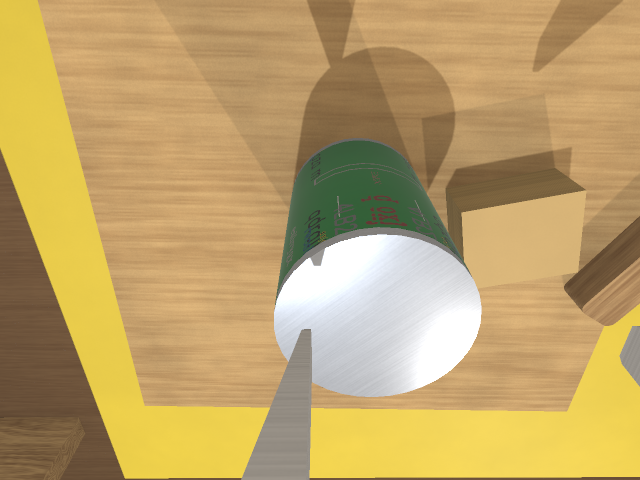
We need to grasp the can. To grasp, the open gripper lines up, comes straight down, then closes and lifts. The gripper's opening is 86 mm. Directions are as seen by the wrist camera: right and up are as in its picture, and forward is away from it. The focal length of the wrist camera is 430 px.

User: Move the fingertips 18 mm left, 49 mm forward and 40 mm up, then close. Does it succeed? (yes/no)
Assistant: no

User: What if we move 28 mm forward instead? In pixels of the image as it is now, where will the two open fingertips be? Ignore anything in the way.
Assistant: (313, 324) and (567, 321)
